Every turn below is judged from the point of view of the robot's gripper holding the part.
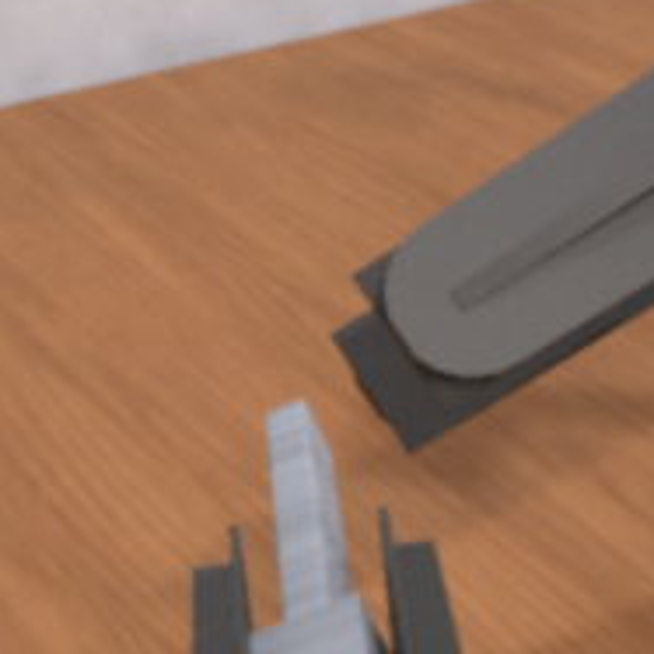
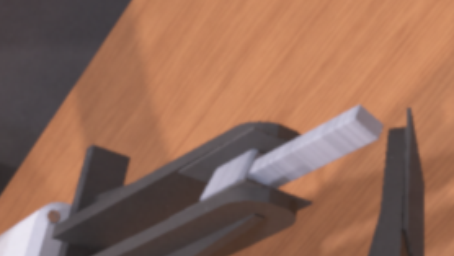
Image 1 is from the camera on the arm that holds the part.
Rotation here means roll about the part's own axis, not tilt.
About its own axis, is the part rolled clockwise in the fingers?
No
